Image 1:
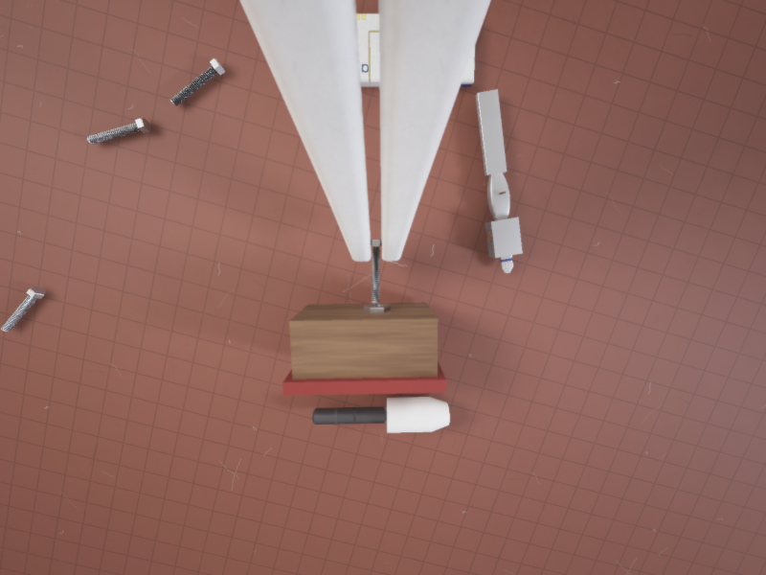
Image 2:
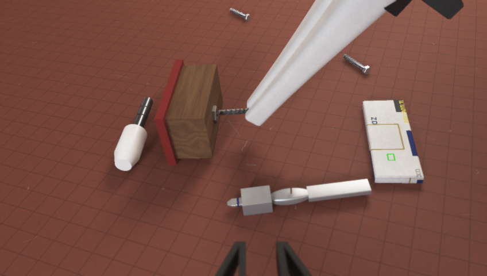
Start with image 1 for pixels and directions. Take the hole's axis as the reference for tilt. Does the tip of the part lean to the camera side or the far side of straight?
It leans to the far side, by 3°.

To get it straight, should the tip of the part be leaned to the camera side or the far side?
Lean it 3° to the camera side.
